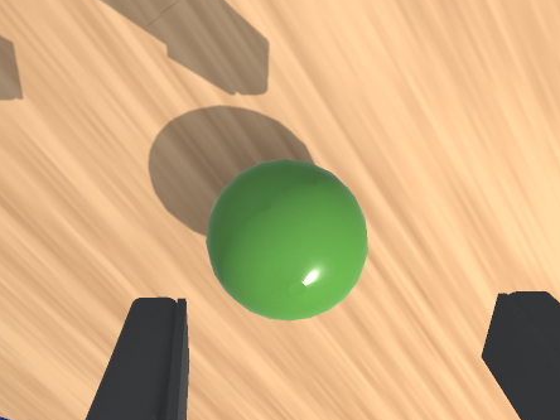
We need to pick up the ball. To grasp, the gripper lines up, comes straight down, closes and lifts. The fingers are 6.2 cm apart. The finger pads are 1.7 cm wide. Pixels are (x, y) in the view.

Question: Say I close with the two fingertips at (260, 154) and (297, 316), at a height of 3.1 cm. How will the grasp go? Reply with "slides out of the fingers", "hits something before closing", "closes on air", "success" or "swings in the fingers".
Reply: success
